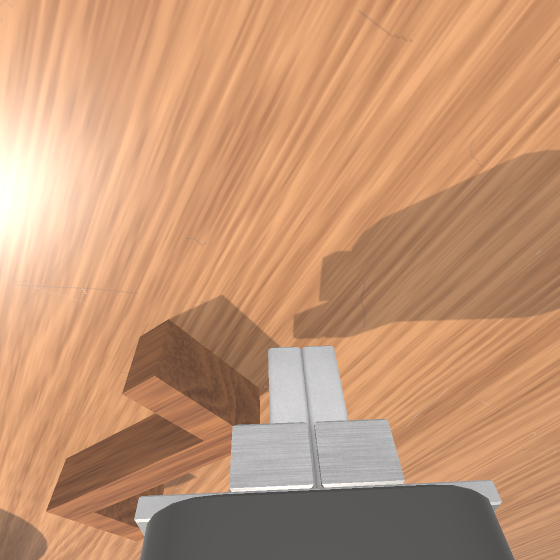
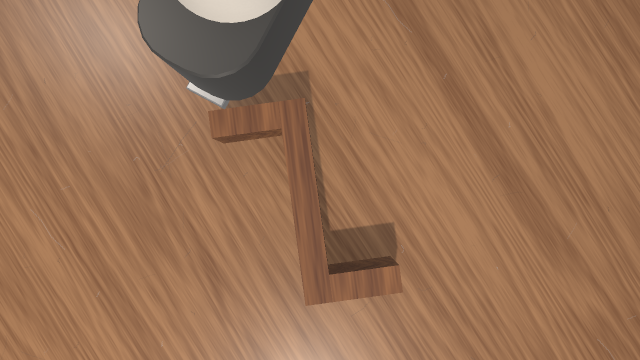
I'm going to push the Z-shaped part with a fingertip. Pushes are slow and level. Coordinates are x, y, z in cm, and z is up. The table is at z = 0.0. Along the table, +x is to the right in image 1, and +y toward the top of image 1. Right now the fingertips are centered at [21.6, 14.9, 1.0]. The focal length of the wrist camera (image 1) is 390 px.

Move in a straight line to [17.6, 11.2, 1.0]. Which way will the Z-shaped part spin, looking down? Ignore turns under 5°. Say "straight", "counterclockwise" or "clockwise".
straight

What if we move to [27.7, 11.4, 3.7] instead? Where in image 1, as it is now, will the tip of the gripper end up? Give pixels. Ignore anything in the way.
[462, 463]

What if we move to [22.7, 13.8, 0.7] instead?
[325, 365]
